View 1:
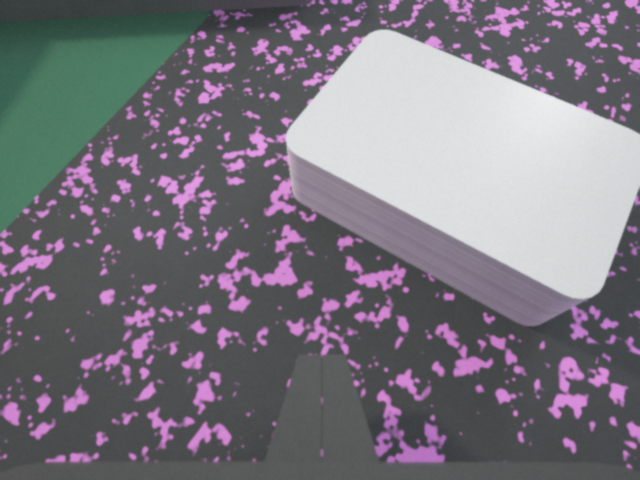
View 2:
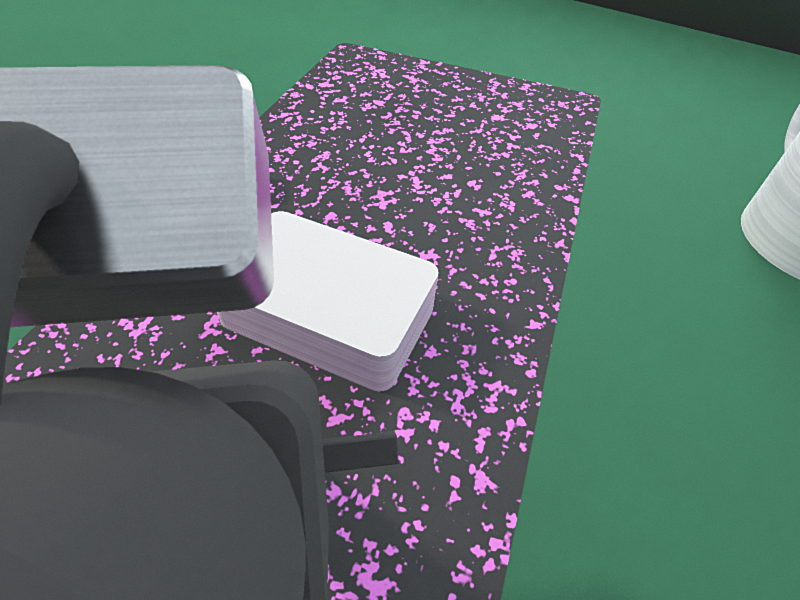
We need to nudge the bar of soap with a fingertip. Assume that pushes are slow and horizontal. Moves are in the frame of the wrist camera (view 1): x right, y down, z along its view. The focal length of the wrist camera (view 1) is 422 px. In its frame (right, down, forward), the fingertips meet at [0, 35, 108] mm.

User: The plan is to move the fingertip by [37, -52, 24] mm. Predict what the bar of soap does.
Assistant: It slides along with almost no turn.
